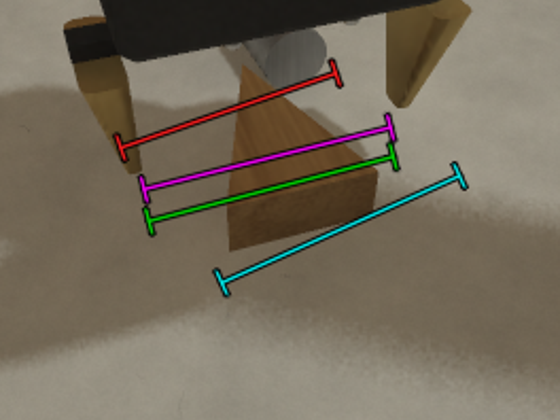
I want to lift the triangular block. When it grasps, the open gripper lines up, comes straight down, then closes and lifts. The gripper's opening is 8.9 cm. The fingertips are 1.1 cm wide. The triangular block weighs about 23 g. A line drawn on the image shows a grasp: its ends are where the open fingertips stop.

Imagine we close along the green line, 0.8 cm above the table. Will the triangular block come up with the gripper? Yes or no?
Yes
